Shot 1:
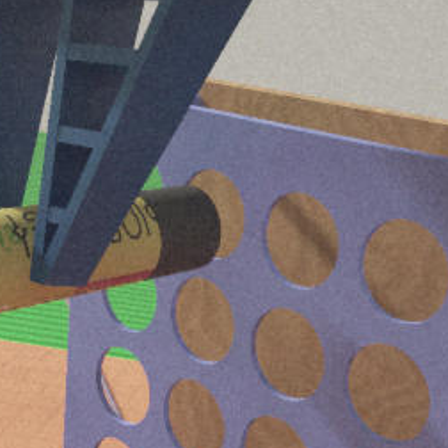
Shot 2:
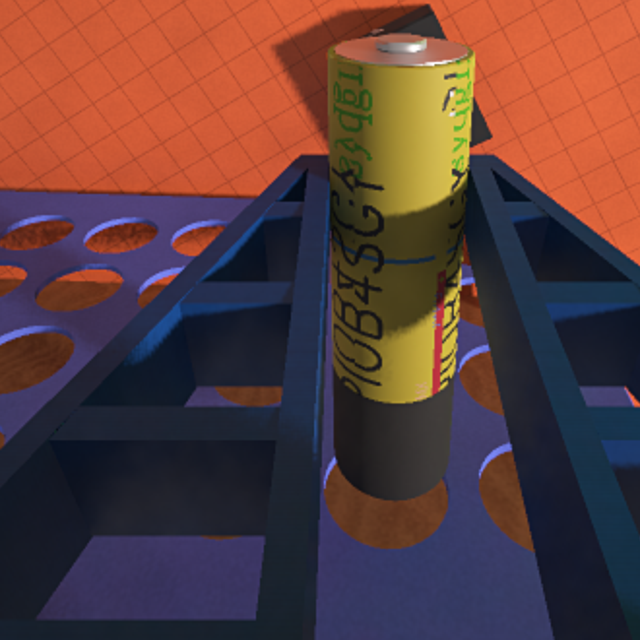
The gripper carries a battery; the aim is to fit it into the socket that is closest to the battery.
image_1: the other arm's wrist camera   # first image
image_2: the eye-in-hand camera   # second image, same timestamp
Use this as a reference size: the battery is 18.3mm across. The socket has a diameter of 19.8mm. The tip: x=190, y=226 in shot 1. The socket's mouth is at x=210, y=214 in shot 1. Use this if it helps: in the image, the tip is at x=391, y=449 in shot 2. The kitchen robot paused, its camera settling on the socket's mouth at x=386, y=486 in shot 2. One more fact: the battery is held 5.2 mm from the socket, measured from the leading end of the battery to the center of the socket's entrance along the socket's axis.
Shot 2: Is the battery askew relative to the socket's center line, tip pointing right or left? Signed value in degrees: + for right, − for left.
1

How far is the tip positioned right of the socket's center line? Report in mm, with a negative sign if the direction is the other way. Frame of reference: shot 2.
0.6

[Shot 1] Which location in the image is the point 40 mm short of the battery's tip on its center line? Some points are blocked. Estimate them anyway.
x=43, y=253

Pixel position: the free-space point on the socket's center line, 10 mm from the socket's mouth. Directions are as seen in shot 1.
x=178, y=219

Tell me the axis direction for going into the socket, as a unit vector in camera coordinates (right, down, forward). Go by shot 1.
[0.68, -0.15, 0.72]

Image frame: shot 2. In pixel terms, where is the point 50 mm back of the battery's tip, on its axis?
x=398, y=159

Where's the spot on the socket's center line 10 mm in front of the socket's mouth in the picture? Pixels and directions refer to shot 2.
x=388, y=437

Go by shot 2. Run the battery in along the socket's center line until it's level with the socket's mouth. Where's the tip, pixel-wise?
x=390, y=473

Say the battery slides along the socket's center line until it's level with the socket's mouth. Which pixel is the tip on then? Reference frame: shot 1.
x=207, y=223
